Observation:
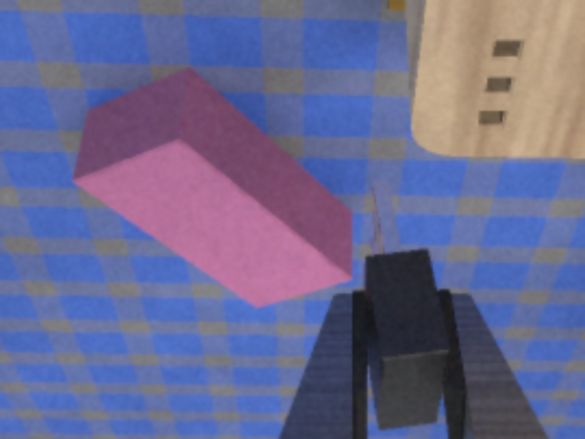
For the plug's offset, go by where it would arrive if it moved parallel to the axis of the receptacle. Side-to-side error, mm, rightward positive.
-19.5 mm

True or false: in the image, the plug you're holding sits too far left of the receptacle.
True

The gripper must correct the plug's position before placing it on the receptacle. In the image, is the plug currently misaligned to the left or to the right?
To the left

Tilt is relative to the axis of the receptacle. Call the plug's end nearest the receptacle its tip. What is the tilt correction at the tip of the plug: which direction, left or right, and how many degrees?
Right, 7.8°

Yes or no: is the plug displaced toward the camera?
No
